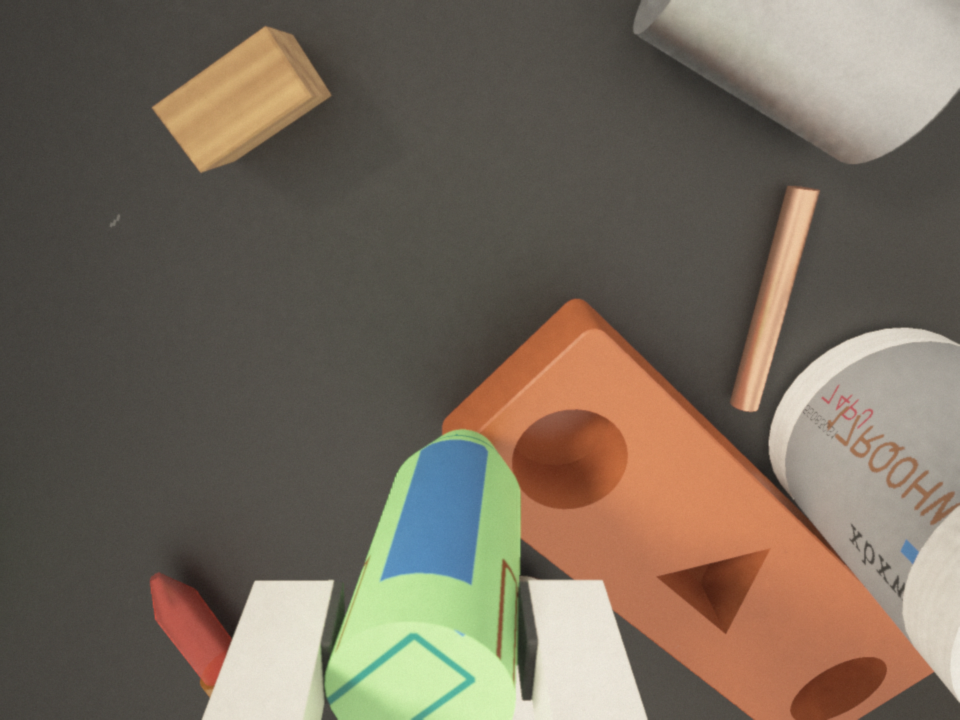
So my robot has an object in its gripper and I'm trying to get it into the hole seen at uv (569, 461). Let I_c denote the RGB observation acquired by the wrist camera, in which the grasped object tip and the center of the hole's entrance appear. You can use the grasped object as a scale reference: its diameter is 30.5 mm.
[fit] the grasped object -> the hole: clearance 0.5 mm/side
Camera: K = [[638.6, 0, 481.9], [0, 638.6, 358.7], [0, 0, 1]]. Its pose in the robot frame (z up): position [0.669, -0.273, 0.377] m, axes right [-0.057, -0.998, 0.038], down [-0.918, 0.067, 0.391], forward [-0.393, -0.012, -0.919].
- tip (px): (464,458)
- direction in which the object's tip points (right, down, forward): [0.07, -0.38, 0.92]
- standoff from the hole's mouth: 3 mm
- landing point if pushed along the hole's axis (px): (464,452)
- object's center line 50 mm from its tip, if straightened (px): (467,599)
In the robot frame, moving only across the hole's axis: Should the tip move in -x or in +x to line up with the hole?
-x
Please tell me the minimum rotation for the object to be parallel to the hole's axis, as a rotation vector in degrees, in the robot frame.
[6, -1, 0]
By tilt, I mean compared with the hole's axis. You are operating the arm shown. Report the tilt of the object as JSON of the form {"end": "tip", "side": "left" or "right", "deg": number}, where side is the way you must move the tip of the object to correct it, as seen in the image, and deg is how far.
{"end": "tip", "side": "left", "deg": 6}
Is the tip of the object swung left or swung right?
It's swung right.
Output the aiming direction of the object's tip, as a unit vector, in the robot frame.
[-0.02, -0.11, -0.99]
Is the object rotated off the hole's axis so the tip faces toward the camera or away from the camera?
away
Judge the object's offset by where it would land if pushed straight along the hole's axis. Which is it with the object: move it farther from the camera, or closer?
Move it farther from the camera, 8 mm.
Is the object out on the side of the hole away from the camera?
No
